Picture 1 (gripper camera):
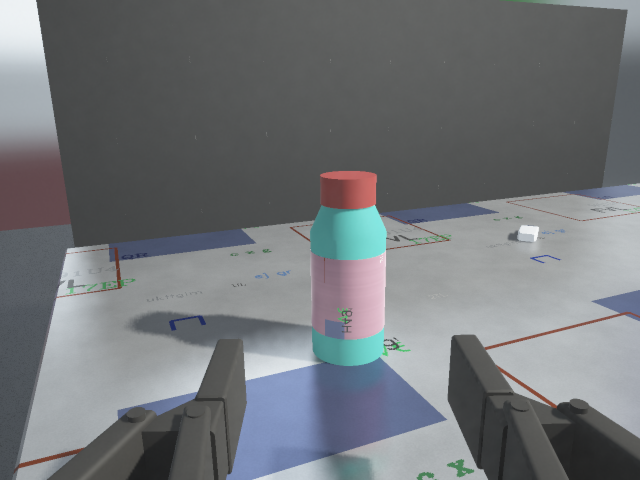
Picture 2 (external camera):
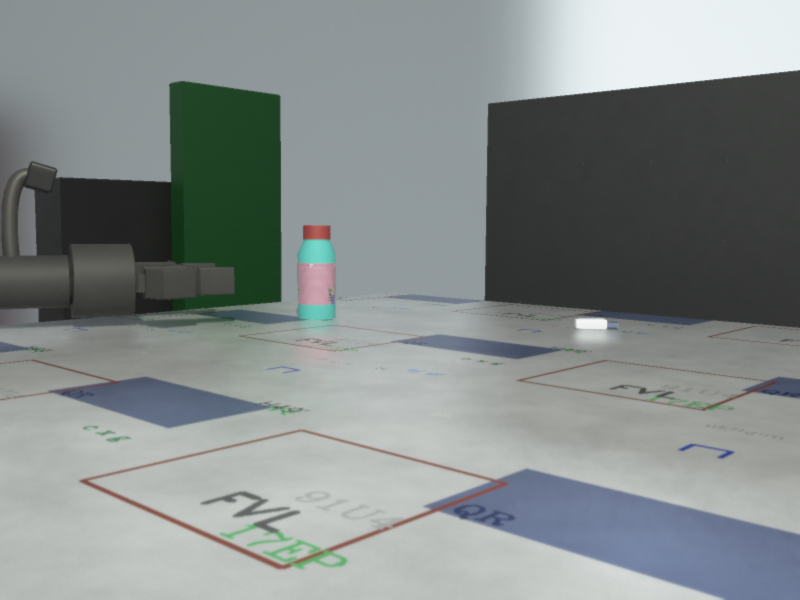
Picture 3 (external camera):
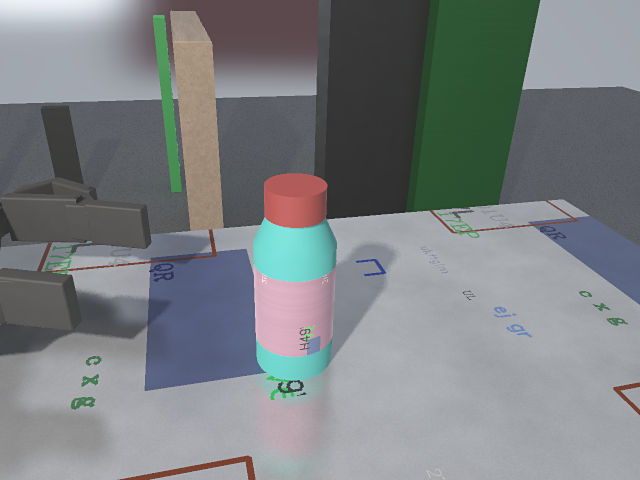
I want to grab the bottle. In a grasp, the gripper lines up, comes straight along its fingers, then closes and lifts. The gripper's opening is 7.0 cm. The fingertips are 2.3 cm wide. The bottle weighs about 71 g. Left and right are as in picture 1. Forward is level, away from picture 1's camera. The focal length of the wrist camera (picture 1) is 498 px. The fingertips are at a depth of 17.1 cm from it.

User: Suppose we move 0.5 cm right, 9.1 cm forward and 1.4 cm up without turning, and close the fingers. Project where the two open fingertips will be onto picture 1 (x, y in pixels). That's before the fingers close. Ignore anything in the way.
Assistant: (278, 253) and (415, 251)

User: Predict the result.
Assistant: It's held firmly, and lifts cleanly.
